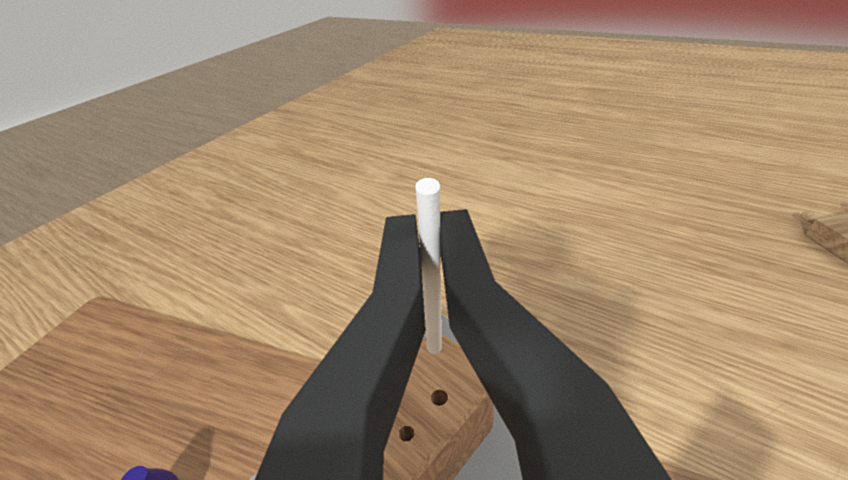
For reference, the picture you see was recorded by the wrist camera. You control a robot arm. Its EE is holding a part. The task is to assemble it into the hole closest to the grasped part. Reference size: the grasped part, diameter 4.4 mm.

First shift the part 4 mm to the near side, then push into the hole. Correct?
Not yet. Tilt the part's top 9.2 degrees to the far side, pivoting on its tip. Then make that move, and push it straight in.

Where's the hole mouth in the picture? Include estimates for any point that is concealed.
[439, 397]

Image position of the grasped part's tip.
[434, 347]

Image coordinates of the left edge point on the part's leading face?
[427, 347]

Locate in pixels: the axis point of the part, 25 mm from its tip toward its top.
[432, 301]

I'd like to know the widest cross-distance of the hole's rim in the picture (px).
17

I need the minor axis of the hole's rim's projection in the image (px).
16

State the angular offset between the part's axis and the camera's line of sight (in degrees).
26.2

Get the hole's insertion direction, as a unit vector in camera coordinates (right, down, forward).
[0.08, 0.77, 0.64]

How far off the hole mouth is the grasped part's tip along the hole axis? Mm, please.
22 mm

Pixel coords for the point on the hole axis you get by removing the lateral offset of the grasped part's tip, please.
[434, 358]

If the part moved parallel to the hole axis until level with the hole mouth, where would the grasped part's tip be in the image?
[438, 386]

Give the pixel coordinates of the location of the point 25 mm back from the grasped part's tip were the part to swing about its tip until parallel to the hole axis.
[427, 289]
